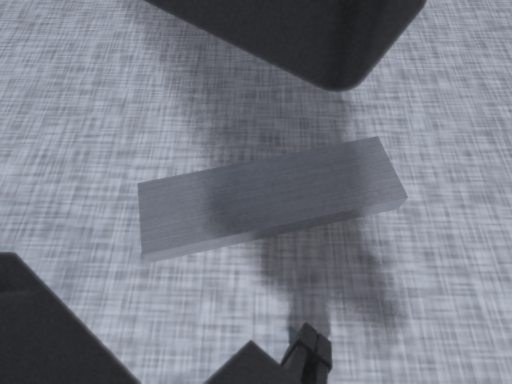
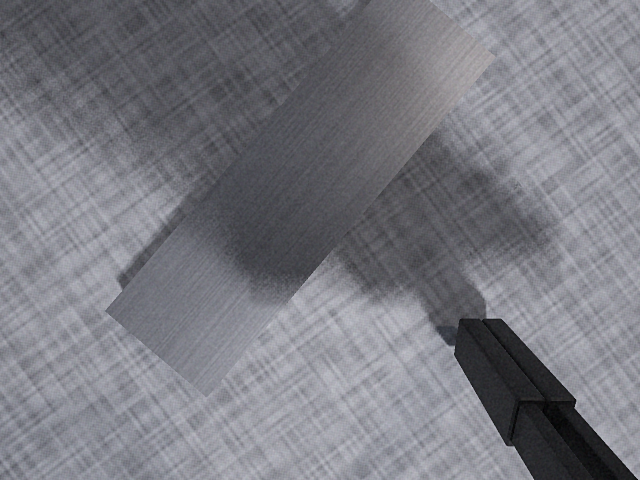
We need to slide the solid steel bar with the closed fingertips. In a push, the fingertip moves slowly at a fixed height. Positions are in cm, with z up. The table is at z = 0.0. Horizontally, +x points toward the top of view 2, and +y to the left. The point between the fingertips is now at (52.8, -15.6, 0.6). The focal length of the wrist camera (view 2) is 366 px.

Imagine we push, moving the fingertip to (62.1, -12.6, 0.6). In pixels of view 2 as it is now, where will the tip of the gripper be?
(387, 62)

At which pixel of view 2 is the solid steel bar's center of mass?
(302, 186)

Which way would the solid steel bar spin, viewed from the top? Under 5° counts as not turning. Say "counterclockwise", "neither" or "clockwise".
counterclockwise
